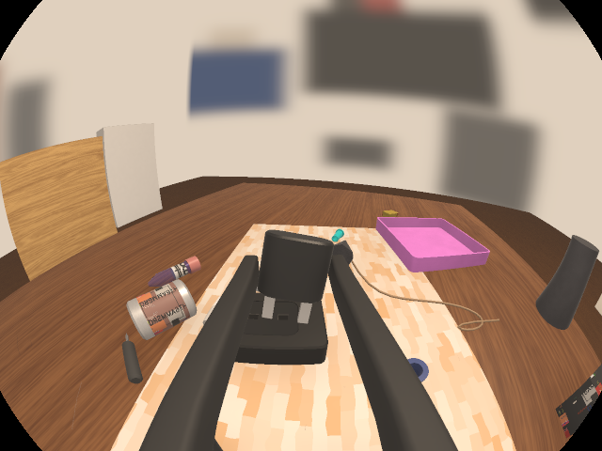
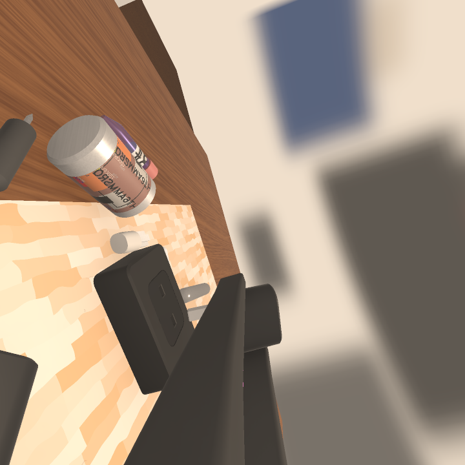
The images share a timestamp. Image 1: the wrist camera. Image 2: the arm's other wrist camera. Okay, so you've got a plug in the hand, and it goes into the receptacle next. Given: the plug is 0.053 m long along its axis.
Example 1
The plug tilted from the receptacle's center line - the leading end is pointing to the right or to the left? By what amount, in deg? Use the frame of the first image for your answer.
Left, 12°
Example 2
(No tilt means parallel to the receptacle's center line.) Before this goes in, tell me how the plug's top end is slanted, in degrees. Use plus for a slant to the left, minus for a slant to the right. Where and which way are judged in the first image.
-12°
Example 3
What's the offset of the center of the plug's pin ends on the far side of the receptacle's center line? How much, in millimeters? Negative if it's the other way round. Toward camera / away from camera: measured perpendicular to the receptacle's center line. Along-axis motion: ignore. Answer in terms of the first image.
-18.7
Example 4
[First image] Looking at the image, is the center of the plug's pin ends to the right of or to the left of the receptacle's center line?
Right
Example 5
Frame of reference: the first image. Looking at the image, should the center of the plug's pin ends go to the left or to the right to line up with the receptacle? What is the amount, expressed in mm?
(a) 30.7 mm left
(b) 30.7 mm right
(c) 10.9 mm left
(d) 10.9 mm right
c
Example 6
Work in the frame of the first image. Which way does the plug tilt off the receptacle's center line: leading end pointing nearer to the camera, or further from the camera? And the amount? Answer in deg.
Nearer, 14°
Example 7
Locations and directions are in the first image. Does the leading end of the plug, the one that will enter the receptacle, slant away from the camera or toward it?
toward
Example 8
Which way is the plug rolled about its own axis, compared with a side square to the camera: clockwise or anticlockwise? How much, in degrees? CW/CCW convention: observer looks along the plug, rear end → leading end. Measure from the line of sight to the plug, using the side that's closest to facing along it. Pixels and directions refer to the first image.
Anticlockwise, 5°
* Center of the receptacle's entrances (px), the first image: (268, 316)
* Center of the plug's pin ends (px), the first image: (284, 319)
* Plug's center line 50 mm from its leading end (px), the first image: (299, 241)
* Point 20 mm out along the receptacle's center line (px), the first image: (265, 296)
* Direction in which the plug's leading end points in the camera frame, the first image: [-0.18, 0.98, 0.09]
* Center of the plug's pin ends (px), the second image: (191, 332)
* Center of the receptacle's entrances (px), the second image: (167, 305)
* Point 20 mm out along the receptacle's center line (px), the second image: (196, 298)
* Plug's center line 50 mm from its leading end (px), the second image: (269, 314)
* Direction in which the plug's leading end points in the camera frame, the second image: [-0.97, 0.16, -0.18]
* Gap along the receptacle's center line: 15.7 mm
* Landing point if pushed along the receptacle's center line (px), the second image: (166, 338)
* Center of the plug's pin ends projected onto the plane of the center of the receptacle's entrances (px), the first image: (285, 335)
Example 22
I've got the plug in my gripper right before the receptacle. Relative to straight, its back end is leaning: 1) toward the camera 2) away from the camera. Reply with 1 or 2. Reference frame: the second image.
2
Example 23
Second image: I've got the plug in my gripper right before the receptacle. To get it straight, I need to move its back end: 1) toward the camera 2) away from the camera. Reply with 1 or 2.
1
